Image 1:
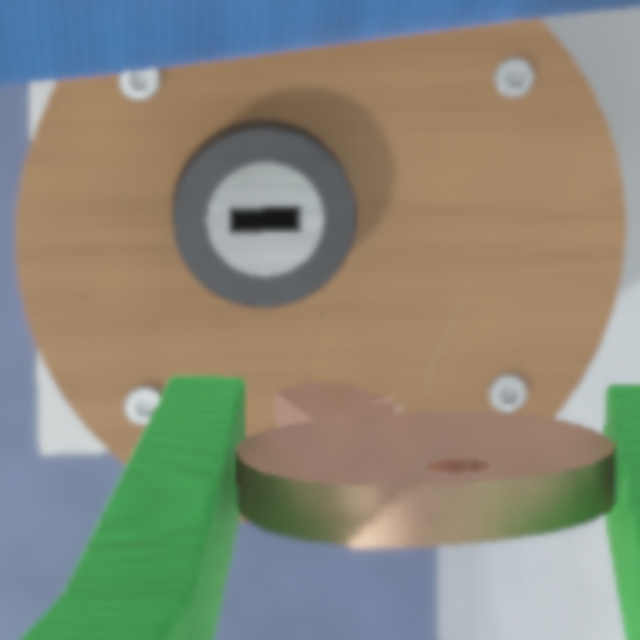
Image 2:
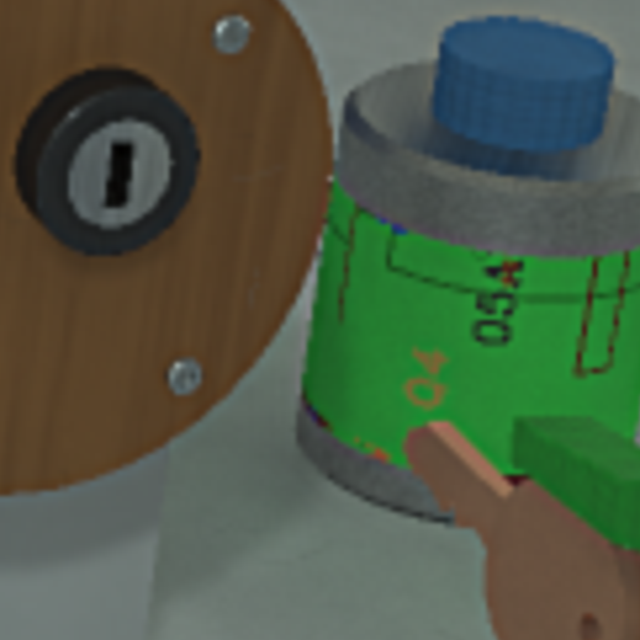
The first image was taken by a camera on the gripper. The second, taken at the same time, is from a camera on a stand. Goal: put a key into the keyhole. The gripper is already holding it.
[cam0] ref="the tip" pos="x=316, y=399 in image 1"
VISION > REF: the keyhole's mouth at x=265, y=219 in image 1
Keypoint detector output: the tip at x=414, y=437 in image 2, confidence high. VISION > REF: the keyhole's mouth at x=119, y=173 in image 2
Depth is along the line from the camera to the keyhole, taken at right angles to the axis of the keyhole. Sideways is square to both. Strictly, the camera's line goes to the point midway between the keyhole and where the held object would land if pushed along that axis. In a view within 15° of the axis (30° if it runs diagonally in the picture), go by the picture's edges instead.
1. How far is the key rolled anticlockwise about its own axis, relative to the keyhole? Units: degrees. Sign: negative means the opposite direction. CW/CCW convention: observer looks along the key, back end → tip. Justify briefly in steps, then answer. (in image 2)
Across its tip, its midline runs from x=412, y=447 to x=417, y=428
Matched to the keyhole, that would run from x=412, y=447 to x=417, y=428
So it's rolled about 0°
Answer: 0
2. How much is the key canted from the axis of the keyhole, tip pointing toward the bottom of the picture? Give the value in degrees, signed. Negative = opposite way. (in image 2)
-2
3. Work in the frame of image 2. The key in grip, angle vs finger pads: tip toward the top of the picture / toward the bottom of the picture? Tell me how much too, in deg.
17° up
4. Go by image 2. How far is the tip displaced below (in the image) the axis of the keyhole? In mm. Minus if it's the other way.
-1.2
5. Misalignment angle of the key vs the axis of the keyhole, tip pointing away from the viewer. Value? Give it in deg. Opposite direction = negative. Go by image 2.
-12
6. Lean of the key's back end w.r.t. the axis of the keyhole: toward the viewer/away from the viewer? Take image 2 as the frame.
Away
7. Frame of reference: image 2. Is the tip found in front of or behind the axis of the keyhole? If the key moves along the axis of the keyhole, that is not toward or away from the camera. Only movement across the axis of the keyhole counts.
Behind
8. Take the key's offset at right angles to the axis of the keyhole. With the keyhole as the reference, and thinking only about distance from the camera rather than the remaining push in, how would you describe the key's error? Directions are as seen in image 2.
Further from the camera than the target
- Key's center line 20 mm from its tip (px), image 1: x=381, y=442
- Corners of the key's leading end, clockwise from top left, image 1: x=301, y=383, x=331, y=381, x=331, y=414, x=302, y=416
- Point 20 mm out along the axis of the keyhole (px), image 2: x=184, y=235
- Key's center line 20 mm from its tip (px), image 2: x=510, y=534
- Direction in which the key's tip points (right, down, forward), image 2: [-0.47, -0.61, 0.64]
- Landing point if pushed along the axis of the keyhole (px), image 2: x=132, y=172
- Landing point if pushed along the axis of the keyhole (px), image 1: x=265, y=205
